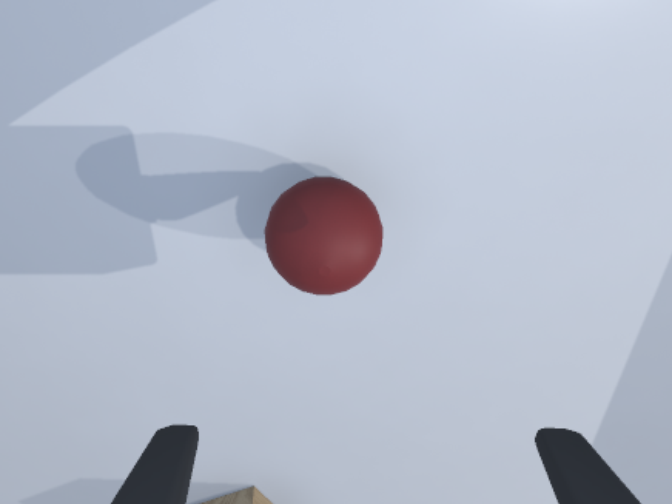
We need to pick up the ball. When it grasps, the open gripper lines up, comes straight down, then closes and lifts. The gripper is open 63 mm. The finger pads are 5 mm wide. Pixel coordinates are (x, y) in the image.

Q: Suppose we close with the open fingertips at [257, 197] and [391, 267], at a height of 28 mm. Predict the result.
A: It's held firmly, and lifts cleanly.
